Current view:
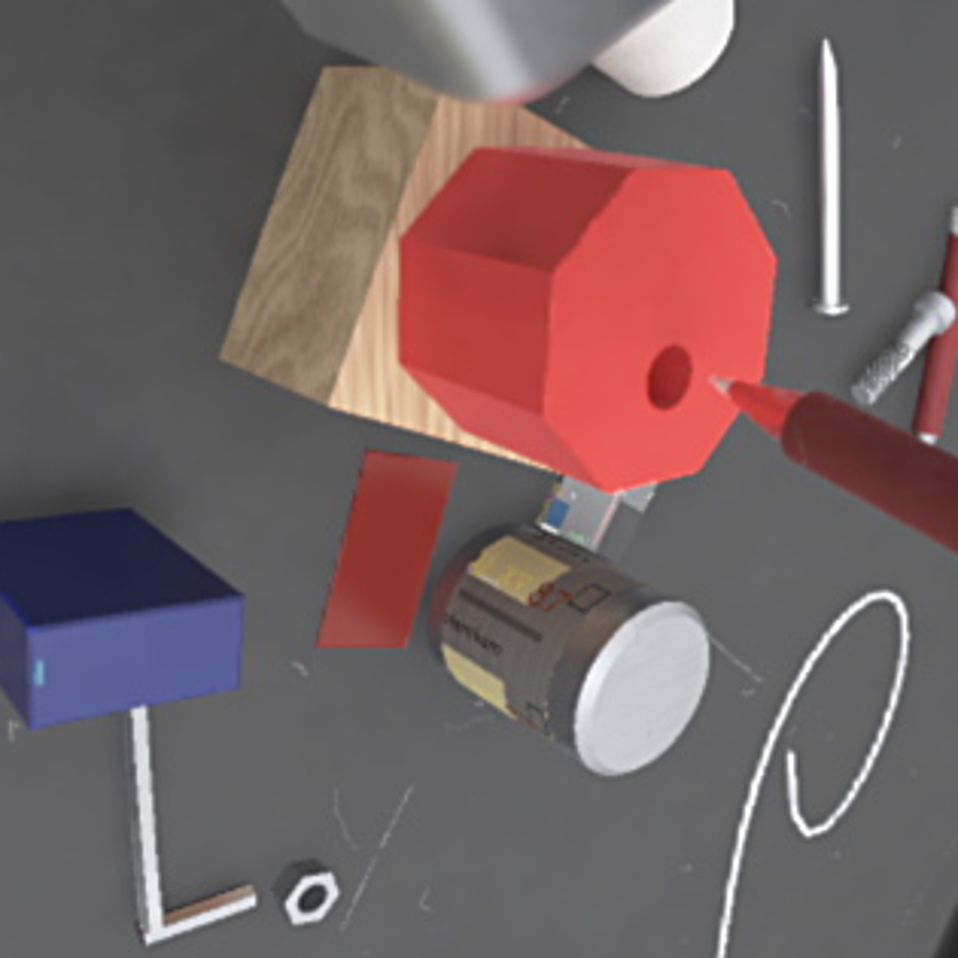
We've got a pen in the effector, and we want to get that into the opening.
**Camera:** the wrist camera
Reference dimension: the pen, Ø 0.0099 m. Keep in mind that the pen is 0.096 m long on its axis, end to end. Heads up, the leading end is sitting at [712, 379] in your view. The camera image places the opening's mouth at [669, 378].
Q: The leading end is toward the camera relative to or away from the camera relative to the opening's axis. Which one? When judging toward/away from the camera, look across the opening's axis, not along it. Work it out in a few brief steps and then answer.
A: Leading end at [712, 379], opening at [669, 378]
Gap along the axis ≈ 9.9 mm
Pushed straight in, it lands at [660, 362]
Its miss has a component of 13.1 px toward the camera
Scale that way ≈ 4.36 px/mm
Offset = 13.1 / 4.36 = 3.0 mm
Answer: Toward
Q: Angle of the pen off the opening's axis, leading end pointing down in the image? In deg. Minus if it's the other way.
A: -5
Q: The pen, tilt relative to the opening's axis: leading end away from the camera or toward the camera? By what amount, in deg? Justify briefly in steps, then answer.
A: If it were straight, the pen would be seen about 53° from end-on
It's seen about 43° from end-on
Its tail end leans 53 - 43 = 10° toward the camera, so its leading end points away from the camera
Answer: Away, 10 deg
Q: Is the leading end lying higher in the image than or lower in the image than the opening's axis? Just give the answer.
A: Higher
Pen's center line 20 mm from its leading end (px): [808, 426]
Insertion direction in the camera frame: [-0.64, -0.39, 0.67]
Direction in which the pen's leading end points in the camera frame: [-0.48, -0.46, 0.75]
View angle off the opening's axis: 51 deg
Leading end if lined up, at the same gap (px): [720, 394]
